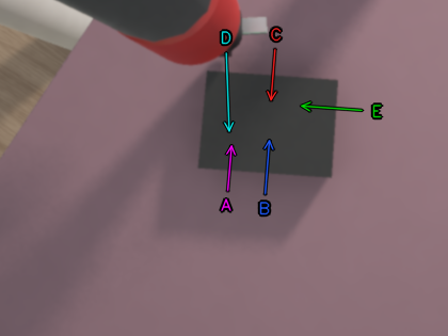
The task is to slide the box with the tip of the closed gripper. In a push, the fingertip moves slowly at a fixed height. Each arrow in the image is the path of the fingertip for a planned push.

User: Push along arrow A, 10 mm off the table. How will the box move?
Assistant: It slides, and turns clockwise by about 15° (seen from above).
